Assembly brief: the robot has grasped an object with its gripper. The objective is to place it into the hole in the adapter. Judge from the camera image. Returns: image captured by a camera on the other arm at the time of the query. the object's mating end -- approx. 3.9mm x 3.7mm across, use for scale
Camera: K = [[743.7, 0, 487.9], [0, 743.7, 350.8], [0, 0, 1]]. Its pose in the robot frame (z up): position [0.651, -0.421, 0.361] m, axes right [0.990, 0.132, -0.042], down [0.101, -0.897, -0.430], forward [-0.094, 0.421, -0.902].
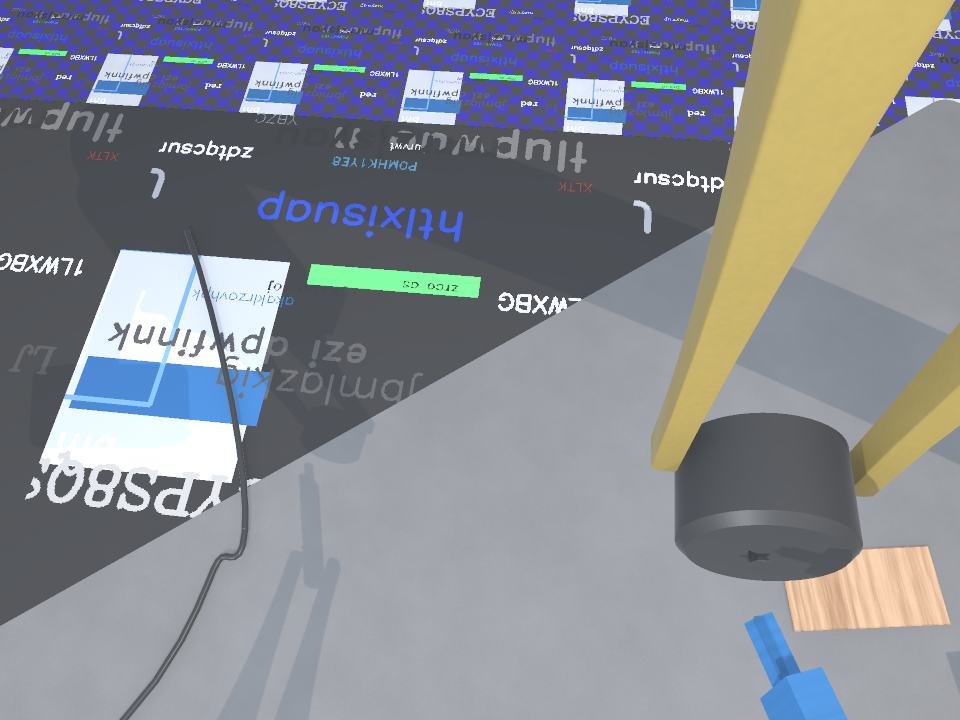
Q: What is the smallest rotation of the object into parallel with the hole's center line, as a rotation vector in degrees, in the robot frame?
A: [4, -3, -21]
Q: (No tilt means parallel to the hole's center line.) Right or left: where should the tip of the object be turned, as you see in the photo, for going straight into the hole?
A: right
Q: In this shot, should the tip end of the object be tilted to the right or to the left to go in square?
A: It should be tilted to the right.
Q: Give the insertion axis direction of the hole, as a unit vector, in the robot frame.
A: [0.00, 0.99, -0.15]
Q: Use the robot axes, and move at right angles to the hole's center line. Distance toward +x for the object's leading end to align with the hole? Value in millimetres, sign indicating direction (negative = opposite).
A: 2
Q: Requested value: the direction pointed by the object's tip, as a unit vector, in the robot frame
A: [-0.37, 0.91, -0.21]
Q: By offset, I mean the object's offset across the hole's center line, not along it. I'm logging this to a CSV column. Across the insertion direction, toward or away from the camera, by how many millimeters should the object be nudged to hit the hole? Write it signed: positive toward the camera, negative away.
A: -8
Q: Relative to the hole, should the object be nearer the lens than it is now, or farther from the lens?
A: Farther
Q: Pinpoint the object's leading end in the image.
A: (759, 618)
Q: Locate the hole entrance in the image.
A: (755, 557)
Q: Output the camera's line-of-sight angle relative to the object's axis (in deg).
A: 77.5°
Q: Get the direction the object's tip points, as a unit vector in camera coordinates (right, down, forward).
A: [-0.23, -0.76, 0.60]
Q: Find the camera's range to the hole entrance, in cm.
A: 11.7 cm
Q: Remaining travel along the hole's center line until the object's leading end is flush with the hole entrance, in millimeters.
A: 11 mm
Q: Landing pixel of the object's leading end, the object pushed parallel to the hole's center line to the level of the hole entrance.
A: (754, 537)
